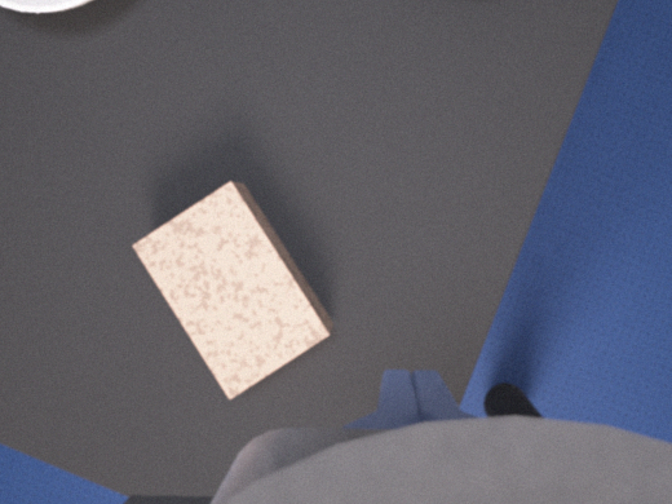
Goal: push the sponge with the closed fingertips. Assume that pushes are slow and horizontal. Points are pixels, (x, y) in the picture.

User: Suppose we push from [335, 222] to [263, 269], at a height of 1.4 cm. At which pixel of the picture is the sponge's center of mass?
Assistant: [237, 286]

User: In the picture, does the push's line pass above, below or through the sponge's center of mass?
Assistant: Through it

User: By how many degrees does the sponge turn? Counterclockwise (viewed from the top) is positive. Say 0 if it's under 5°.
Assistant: 0
